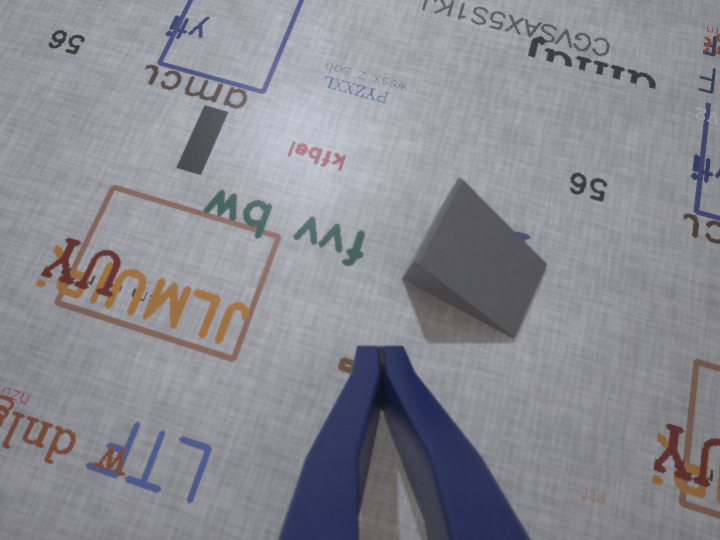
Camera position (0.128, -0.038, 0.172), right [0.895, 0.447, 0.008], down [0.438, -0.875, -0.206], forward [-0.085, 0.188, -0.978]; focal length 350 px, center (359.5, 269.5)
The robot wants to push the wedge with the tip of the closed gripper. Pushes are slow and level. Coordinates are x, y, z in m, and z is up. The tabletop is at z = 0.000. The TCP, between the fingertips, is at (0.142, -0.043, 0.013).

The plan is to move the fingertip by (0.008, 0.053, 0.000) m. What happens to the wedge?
It slides, and turns clockwise by about 5° (seen from above).
